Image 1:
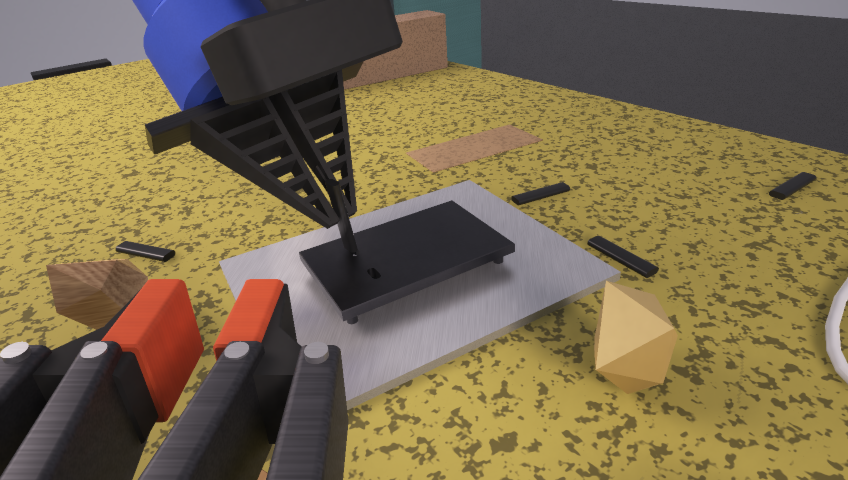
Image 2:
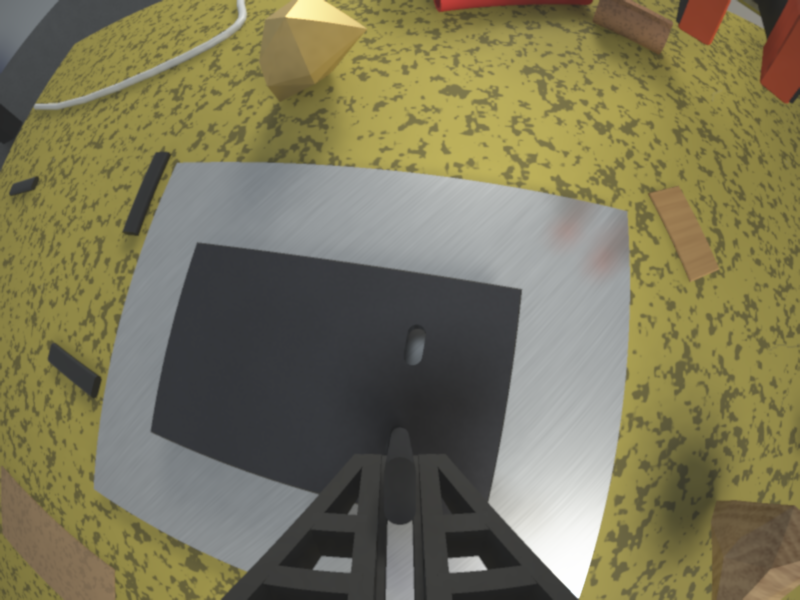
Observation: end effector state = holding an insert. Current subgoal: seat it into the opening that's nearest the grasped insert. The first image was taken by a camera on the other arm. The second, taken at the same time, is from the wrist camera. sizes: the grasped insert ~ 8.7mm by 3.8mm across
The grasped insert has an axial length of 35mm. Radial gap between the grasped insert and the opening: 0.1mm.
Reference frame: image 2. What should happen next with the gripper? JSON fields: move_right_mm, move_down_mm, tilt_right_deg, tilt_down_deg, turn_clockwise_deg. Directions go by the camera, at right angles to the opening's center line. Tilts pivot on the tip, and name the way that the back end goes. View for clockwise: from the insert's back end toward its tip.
{"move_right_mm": -1.1, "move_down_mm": -0.2, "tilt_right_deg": -5, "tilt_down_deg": -2, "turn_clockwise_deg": 11}
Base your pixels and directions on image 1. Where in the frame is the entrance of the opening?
(353,250)
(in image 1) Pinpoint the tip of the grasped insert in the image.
(350,248)
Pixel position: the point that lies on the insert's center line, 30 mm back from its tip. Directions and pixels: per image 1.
(335,192)
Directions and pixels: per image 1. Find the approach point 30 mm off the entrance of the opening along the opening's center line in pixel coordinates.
(344,194)
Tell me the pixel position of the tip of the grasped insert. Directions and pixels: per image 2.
(399,447)
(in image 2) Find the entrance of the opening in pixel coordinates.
(395,445)
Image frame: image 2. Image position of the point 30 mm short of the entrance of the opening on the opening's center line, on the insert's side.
(373,471)
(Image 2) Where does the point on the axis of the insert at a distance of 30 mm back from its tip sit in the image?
(399,481)
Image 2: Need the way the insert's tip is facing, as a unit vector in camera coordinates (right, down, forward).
[0.00, 0.23, 0.97]
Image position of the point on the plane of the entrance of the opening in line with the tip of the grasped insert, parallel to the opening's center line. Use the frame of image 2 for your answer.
(400,446)
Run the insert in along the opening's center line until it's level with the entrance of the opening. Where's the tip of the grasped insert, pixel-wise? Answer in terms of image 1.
(351,251)
